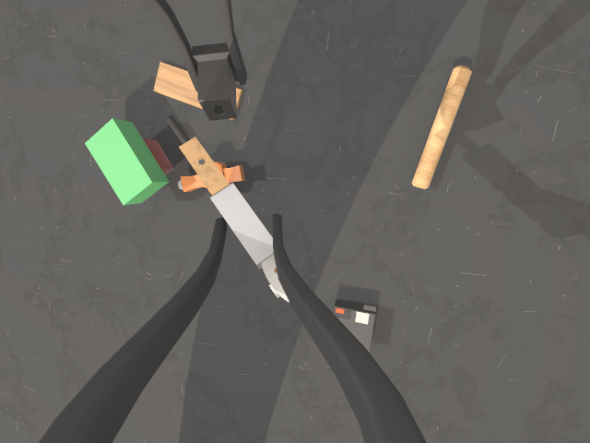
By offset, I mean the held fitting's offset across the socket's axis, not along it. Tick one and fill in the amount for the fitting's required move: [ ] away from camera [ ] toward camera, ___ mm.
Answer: Toward camera, 7.7 mm

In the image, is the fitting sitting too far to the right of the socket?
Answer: No

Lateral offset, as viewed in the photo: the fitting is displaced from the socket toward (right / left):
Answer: Left

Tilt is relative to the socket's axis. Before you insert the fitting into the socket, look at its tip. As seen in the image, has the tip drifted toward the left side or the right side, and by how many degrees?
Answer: The left side, 30 degrees

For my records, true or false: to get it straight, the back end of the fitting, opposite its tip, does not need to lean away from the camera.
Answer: False

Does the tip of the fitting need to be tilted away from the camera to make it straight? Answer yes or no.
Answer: no

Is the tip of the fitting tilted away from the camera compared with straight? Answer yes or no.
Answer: yes
